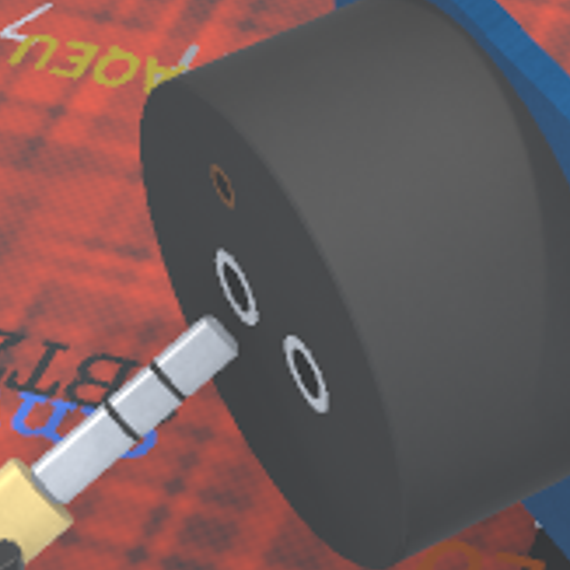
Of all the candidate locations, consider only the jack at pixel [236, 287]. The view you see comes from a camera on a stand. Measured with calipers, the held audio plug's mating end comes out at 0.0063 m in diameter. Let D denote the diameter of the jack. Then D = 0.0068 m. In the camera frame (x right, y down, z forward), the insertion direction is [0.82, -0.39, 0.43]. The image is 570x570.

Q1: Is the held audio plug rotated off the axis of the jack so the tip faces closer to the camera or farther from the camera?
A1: Closer
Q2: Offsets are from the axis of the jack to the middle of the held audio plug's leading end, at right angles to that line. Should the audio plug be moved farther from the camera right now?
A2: No
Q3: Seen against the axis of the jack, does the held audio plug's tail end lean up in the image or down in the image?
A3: Down
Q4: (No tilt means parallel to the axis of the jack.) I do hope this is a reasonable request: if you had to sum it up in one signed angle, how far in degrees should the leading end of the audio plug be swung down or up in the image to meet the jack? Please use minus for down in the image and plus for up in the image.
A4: -17°
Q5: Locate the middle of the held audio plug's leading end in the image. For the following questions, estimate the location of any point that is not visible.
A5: [225, 330]
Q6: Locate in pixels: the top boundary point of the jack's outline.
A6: [224, 262]
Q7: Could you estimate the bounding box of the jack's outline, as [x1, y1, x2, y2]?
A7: [222, 262, 249, 312]
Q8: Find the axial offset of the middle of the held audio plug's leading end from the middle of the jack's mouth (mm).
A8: 1.7 mm
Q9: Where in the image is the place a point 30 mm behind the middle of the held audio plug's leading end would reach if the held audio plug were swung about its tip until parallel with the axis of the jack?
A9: [6, 430]
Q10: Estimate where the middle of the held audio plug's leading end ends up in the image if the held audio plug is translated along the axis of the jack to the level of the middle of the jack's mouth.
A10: [237, 325]
